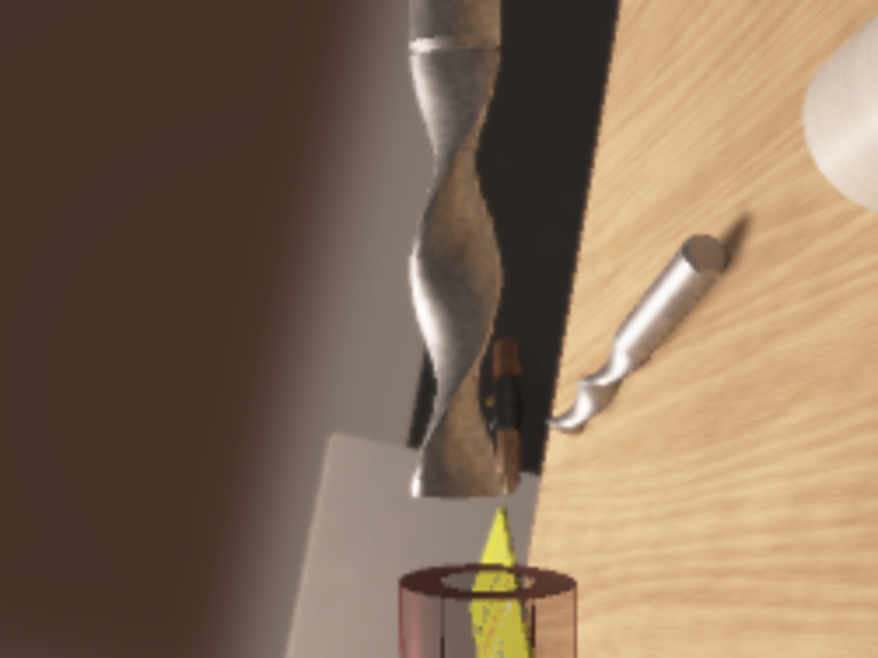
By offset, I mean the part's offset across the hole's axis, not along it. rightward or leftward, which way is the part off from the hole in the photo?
leftward
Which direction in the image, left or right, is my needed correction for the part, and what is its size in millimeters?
Right, 3.5 mm
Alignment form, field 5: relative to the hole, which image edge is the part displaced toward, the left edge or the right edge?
Left edge
